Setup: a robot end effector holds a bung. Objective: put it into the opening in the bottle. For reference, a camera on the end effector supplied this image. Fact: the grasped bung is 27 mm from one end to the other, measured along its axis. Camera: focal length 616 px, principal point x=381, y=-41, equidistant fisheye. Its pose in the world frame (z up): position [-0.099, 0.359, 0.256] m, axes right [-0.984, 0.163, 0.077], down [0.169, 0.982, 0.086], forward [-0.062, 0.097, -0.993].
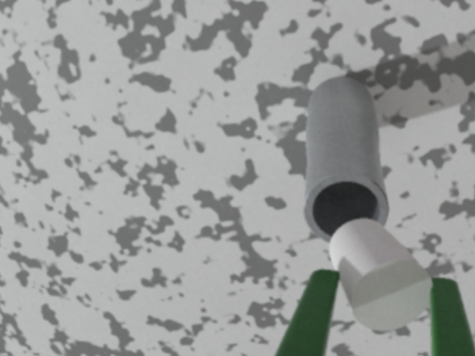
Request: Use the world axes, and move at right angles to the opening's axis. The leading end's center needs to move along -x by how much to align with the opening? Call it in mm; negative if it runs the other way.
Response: -2.4

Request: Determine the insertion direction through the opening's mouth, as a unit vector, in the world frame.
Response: [0.00, 0.00, -1.00]

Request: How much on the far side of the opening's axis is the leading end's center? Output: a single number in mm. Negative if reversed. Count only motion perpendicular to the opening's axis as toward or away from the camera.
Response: 4.9

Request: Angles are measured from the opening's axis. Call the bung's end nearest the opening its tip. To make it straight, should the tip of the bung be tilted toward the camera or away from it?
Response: The tip should be tilted 2.2° toward the camera.

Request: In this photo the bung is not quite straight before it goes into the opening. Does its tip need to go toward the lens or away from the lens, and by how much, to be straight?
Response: Toward the lens, 2.2°

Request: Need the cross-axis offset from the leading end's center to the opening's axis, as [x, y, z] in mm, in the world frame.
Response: [2.4, -5.2, 0.0]

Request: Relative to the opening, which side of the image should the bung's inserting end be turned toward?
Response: Right

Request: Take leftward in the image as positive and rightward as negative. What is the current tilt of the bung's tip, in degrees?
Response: 14.0°

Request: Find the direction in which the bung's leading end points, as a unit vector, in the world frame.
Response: [0.24, 0.01, -0.97]

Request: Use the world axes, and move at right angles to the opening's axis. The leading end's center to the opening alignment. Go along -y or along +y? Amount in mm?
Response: -y, 5.2 mm

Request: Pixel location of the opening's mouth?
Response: x=346, y=211

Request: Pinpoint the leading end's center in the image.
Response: x=359, y=246

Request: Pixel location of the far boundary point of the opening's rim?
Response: x=348, y=239

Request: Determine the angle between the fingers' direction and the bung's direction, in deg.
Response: 21.3°

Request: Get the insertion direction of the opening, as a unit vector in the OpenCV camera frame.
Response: [-0.08, -0.09, 0.99]

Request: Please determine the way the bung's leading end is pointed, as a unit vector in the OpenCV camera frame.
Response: [-0.31, -0.03, 0.95]

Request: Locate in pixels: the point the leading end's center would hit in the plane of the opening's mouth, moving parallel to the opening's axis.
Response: x=357, y=225

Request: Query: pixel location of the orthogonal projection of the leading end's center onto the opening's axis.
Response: x=347, y=231
